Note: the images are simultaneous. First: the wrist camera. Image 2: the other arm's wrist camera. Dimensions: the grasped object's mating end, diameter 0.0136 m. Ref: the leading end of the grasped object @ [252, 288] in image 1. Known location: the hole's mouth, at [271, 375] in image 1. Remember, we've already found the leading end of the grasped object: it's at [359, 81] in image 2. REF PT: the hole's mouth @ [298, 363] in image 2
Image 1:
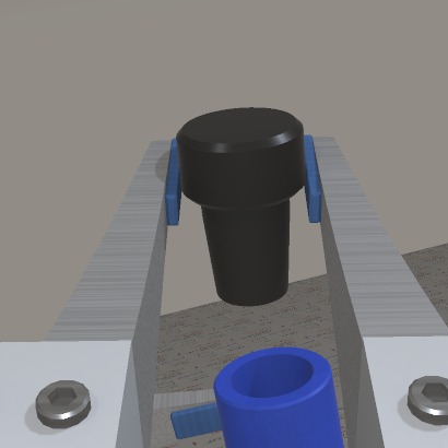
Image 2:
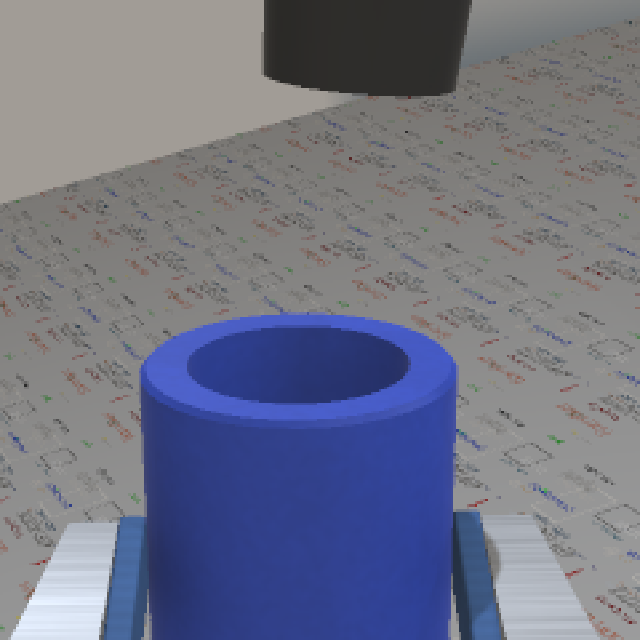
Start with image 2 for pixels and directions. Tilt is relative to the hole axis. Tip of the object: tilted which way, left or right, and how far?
5° to the left

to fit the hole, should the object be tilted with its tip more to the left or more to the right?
right

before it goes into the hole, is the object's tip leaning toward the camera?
yes

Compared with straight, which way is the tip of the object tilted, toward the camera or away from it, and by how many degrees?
Toward the camera, 5°
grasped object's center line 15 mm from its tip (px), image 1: [245, 202]
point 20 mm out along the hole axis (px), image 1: [251, 267]
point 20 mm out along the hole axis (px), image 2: [295, 45]
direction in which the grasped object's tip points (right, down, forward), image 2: [-0.07, 0.92, 0.38]
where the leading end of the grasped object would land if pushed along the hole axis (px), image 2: [357, 365]
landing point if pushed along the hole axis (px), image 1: [270, 386]

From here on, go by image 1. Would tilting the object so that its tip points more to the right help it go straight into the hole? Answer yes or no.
yes

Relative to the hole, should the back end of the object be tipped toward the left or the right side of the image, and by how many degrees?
Toward the left side, 5 degrees

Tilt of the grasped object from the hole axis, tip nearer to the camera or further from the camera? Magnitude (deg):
further, 5°

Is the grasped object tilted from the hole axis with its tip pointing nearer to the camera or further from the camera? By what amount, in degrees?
further, 5°
